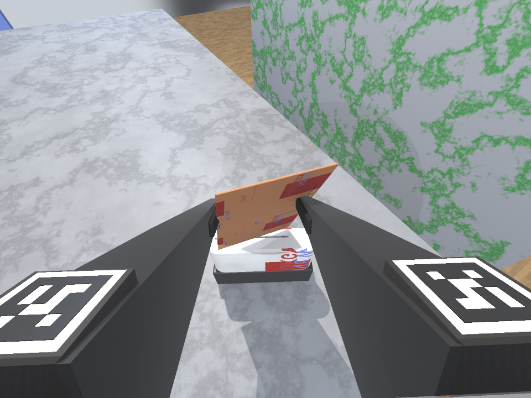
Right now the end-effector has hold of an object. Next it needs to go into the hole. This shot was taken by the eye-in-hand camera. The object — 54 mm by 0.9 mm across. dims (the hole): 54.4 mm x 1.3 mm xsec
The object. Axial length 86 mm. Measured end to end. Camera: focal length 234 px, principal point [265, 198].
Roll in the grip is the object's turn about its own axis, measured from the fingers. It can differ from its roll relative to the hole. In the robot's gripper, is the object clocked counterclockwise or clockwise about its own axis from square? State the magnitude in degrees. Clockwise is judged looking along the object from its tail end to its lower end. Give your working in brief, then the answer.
Across its lower end, its midline runs from [219, 248] to [286, 227]
Square in the fingers, that would run from [218, 237] to [288, 238]
So it's rolled about 19° counterclockwise
So: counterclockwise, 19 degrees
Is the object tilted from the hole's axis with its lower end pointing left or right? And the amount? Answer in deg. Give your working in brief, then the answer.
Lower end at [254, 237]
50 mm back along its center line: [266, 211]
If it were straight, that would be at [251, 193]
The difference has a component of 13.3 px right
At about 1.84 px/mm, that's 13.3 / 1.84 = 7.2 mm
Its tail end leans asin(7.2 / 50) = 8° that way, so its lower end points left
So: left, 8 degrees
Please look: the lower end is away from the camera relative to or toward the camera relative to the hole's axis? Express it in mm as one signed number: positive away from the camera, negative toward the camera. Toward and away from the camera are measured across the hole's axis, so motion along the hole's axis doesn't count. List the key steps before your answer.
Lower end at [254, 237], hole at [251, 237]
Gap along the axis ≈ 3.8 mm
Pushed straight in, it lands at [254, 240]
Its miss has a component of 3.0 px toward the camera
Scale that way ≈ 1.2 px/mm
Offset = 3.0 / 1.2 = 2.5 mm
So: -2.5
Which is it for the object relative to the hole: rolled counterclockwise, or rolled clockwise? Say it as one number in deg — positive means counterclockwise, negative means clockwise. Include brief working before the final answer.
Across its lower end, its midline runs from [219, 248] to [286, 227]
Matched to the hole, that would run from [218, 236] to [288, 238]
So it's rolled about 20° counterclockwise
So: 20
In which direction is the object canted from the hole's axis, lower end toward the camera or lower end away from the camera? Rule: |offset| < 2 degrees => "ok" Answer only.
away
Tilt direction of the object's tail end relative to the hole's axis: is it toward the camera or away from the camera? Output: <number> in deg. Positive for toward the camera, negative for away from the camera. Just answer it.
14
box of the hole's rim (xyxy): [216, 235, 287, 239]
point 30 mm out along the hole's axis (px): [249, 214]
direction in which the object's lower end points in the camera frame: [-0.17, 0.42, 0.89]
